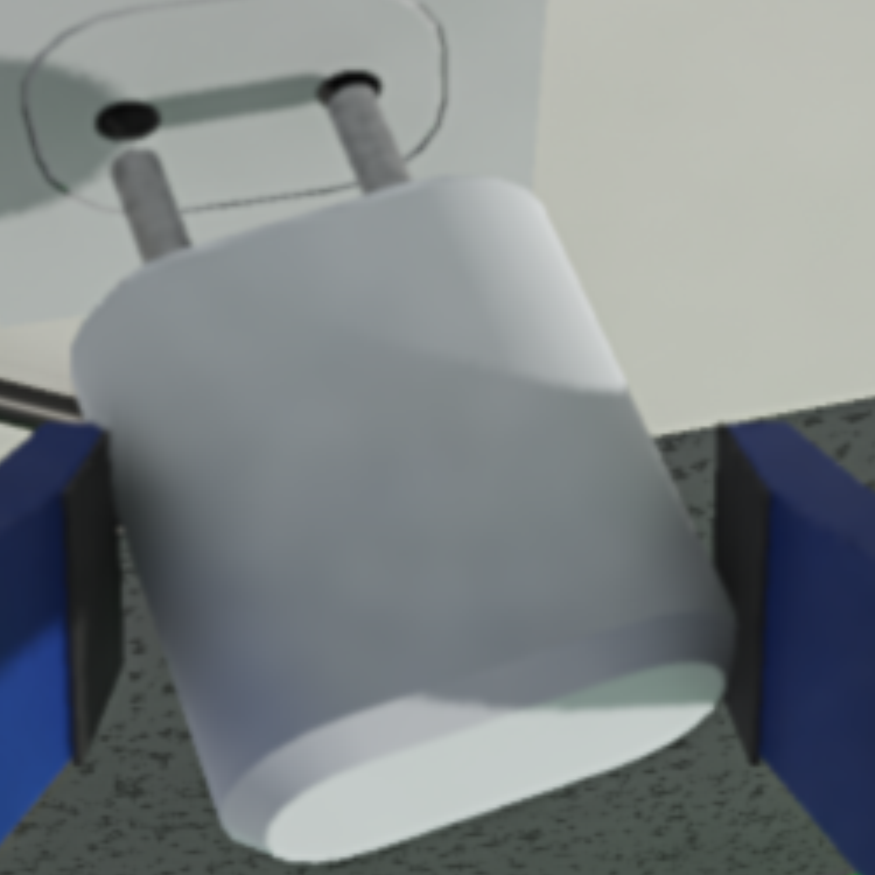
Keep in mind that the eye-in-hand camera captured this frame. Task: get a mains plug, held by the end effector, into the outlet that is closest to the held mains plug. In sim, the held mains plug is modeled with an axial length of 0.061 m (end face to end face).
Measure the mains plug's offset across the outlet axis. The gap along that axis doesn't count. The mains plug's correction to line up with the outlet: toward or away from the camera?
Away
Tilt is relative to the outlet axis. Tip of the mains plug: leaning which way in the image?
Left
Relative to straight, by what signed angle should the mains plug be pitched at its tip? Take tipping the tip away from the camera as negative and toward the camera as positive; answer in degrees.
+2°
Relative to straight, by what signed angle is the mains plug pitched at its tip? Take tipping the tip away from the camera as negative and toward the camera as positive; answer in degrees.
-2°
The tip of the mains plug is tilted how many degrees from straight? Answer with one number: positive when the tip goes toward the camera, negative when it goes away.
-2°
